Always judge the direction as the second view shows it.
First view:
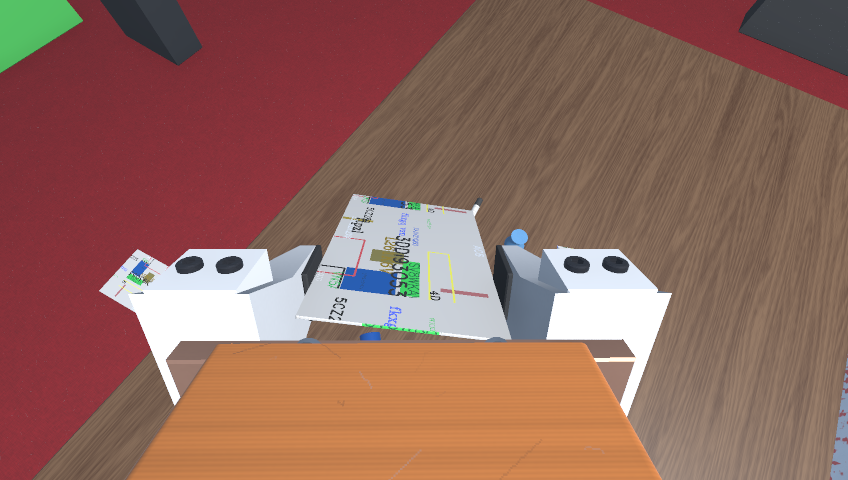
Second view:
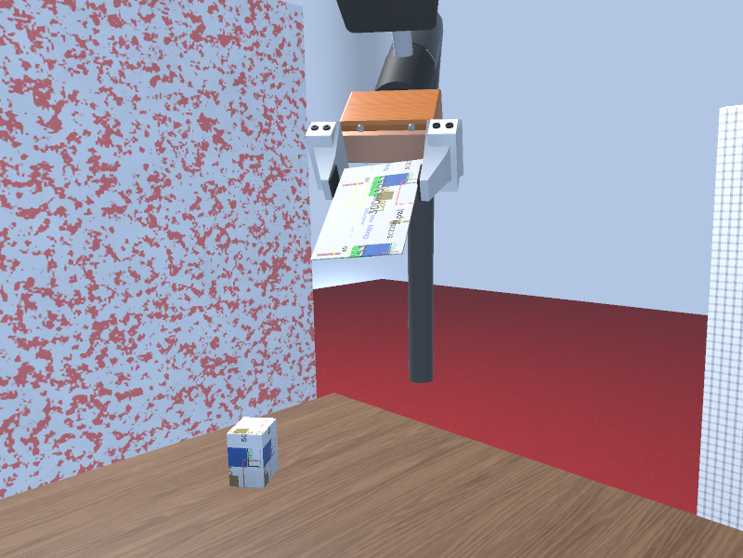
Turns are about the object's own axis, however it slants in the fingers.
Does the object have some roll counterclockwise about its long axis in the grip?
yes

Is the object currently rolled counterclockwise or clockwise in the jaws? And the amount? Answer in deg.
counterclockwise, 8°
